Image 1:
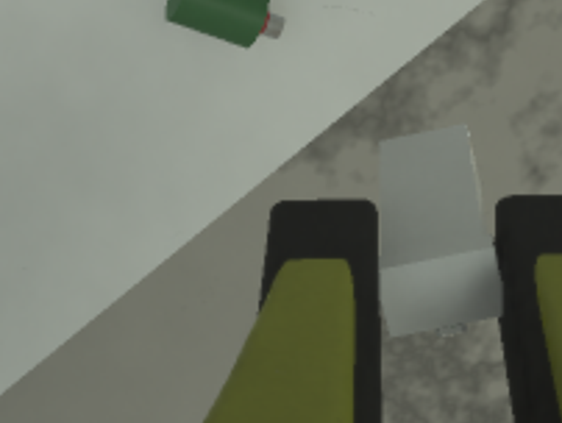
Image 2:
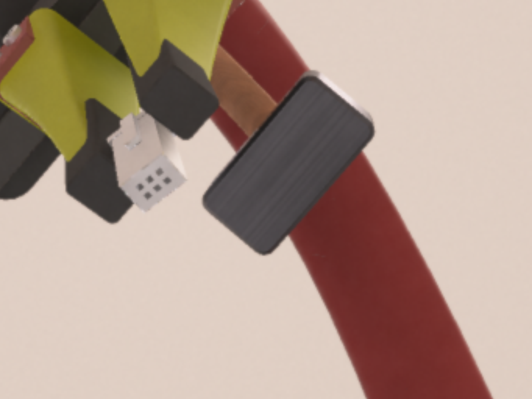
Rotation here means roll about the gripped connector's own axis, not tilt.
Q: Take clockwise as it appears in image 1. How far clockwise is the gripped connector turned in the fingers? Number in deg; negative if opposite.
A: -12
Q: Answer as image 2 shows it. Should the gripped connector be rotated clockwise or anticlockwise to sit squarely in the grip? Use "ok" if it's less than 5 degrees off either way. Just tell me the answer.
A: anticlockwise
